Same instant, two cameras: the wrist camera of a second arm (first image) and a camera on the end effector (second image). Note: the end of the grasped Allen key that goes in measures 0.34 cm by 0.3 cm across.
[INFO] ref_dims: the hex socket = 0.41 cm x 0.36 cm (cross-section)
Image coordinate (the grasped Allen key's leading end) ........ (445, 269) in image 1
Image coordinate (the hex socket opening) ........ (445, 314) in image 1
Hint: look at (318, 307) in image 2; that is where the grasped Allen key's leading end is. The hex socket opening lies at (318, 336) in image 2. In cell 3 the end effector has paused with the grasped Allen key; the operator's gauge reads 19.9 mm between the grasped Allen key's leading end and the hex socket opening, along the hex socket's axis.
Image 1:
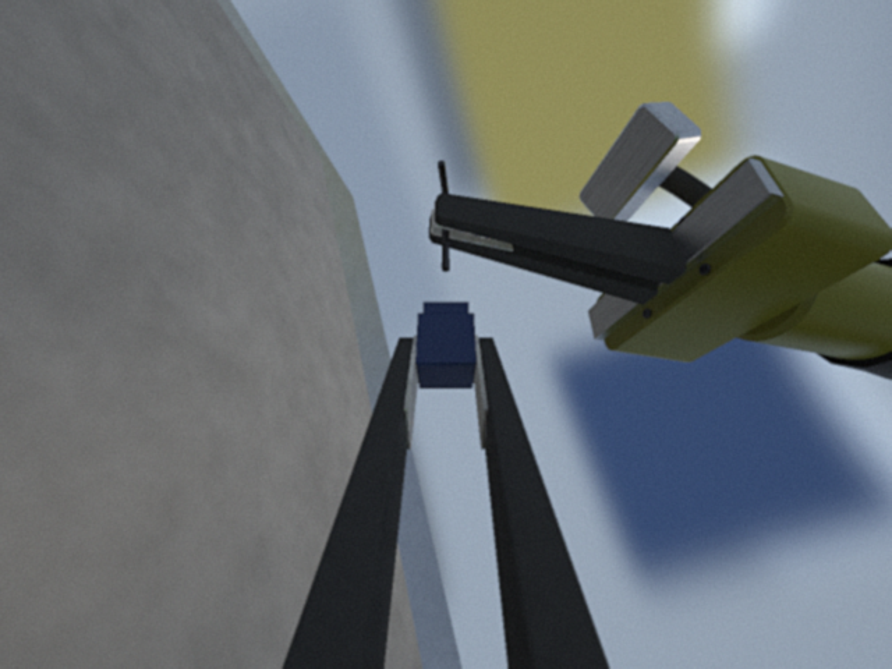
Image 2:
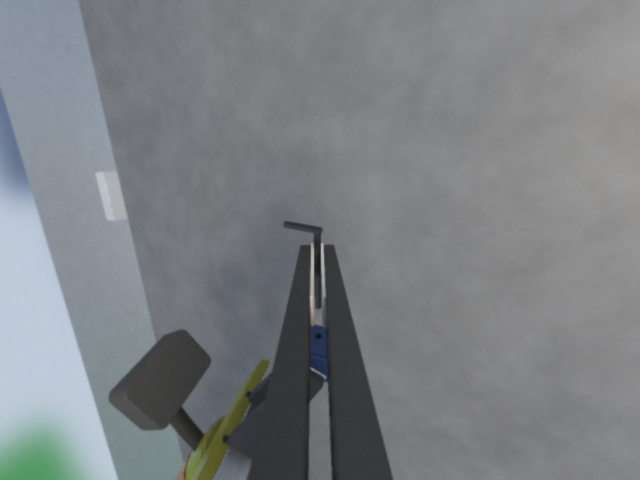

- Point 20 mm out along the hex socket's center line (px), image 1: (445, 269)
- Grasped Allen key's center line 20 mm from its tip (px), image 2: (317, 274)
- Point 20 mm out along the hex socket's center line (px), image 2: (318, 307)
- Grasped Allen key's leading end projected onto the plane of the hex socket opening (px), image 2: (318, 335)
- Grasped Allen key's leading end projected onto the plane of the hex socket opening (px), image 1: (445, 314)
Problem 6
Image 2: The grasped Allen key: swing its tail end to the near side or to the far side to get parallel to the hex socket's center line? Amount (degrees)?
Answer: 0 deg
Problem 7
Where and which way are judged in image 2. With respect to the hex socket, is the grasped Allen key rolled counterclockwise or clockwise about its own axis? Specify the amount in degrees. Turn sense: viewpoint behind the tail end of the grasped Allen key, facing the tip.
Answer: Unclear from this view: somewhere between 20 deg clockwise and 16 deg counterclockwise. A closer look or another angle would help.
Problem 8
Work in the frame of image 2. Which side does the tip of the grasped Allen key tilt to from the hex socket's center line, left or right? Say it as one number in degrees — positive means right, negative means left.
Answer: 0
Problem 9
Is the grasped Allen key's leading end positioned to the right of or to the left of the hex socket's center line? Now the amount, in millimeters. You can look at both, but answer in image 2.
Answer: 0.0 mm
